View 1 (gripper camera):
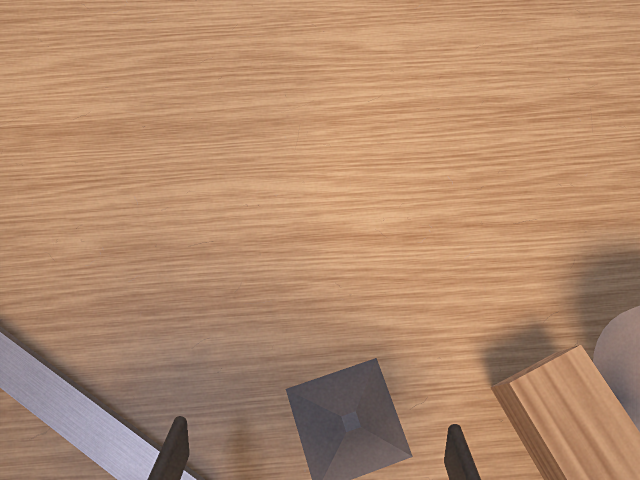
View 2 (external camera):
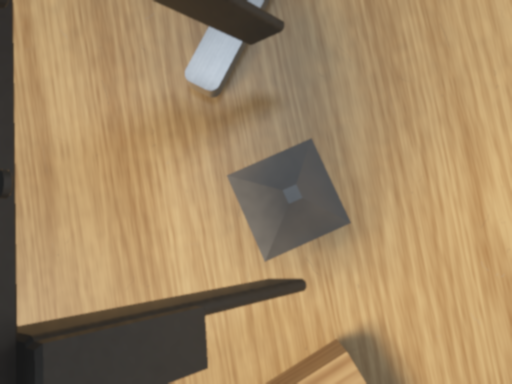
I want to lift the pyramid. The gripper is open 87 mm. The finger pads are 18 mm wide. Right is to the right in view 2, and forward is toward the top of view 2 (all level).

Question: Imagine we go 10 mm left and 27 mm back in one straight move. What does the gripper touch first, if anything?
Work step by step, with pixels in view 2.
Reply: Path of the gripper's tip: (276, 155) to (248, 230)
Height above the table: 39 mm to 39 mm
Nothing is in the way.
Answer: Nothing
